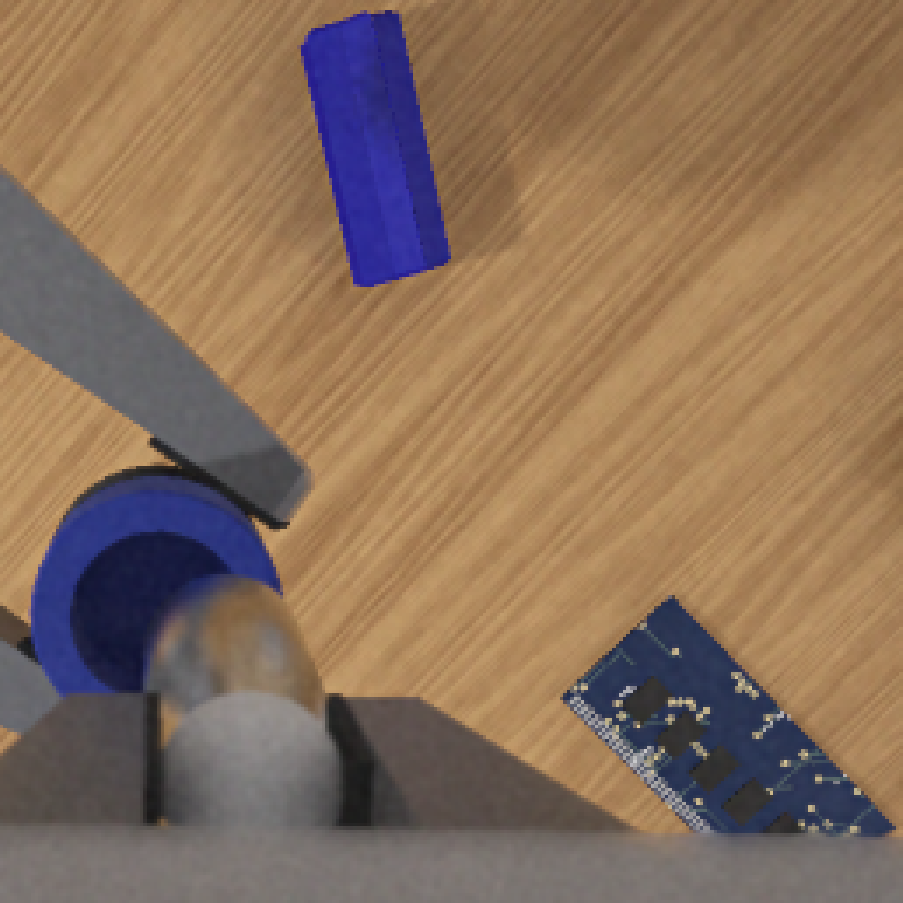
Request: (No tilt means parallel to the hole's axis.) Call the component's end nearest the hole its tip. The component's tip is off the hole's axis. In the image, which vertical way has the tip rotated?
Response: Up
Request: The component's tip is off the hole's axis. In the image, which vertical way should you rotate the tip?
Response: Down
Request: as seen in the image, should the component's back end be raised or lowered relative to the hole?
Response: it should be raised.
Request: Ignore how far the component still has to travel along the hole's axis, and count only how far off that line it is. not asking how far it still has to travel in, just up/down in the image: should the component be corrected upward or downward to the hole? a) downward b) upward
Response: b
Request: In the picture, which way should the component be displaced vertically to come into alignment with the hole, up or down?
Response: Up
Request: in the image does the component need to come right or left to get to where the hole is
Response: left
